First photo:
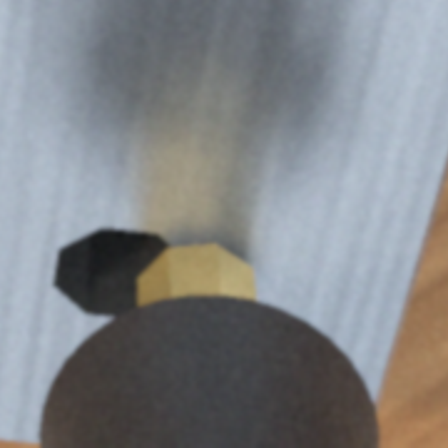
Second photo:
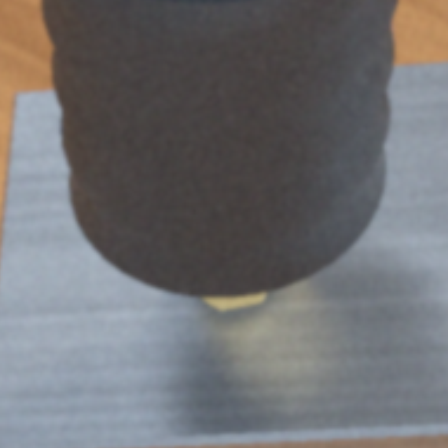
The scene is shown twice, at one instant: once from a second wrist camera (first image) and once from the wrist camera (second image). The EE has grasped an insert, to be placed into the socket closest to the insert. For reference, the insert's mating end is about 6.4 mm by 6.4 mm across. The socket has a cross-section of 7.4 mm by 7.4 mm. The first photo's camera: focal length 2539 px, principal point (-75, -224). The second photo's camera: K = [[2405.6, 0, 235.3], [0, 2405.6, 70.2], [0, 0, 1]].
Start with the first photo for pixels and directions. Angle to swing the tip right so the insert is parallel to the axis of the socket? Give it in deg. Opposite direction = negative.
+2
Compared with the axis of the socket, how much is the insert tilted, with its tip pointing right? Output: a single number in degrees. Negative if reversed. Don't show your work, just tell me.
-2
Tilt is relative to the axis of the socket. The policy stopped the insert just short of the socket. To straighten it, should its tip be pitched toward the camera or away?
Its tip should be pitched toward the camera.
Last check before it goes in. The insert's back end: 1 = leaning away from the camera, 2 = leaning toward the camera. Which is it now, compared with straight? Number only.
2
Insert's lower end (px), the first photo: (197, 288)
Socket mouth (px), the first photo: (121, 274)
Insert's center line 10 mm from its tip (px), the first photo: (206, 413)
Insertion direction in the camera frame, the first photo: [0.07, -0.61, 0.79]
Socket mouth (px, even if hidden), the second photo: (227, 218)
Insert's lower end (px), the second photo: (231, 266)
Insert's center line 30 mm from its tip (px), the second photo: (221, 14)
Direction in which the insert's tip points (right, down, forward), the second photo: [0.02, 0.54, 0.84]
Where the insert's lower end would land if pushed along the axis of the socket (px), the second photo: (233, 273)
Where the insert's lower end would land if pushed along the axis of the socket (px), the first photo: (197, 275)
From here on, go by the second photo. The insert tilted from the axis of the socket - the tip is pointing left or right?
Left
